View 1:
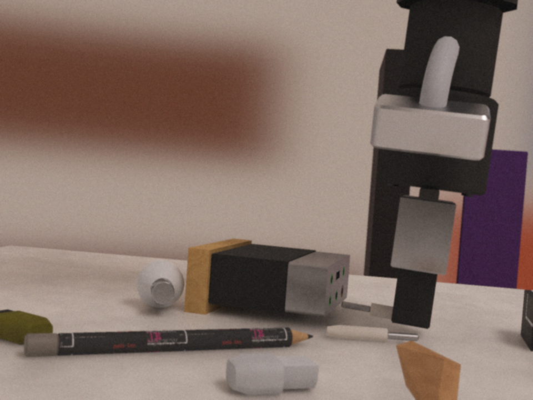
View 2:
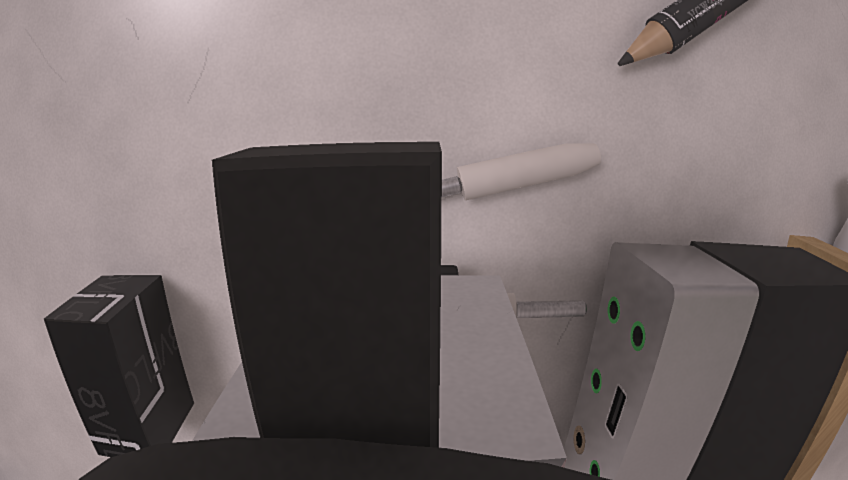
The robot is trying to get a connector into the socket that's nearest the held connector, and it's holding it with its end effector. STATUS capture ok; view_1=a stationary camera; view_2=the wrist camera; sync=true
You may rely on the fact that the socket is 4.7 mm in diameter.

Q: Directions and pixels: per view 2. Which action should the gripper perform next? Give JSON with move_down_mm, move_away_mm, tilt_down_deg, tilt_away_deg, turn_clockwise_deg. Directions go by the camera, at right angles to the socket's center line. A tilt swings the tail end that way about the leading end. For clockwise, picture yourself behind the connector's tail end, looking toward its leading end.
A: {"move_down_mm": 0.5, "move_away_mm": -1.1, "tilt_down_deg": -1, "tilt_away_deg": -5, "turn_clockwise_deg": 0}
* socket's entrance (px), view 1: (330, 300)
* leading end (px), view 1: (341, 304)
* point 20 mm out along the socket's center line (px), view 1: (362, 304)
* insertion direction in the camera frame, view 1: [-0.96, -0.08, 0.28]
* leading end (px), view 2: (585, 308)
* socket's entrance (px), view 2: (613, 310)
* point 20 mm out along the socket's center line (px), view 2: (538, 310)
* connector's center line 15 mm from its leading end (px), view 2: (525, 309)
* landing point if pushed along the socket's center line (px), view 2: (611, 308)
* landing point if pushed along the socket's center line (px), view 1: (329, 302)
